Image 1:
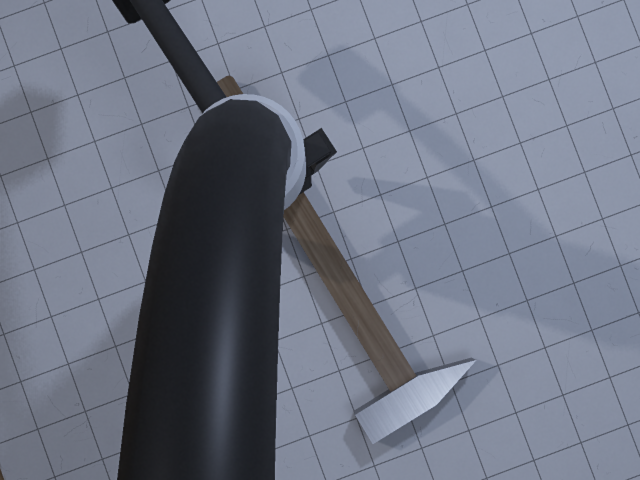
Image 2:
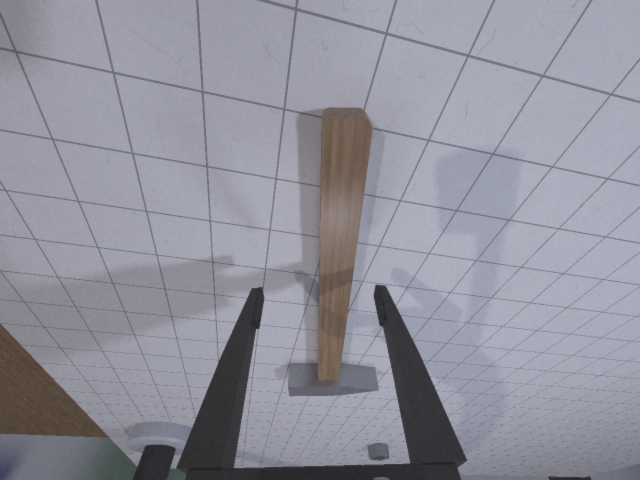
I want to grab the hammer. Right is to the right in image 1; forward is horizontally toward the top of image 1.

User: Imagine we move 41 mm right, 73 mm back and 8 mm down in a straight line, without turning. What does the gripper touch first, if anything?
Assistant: Nothing
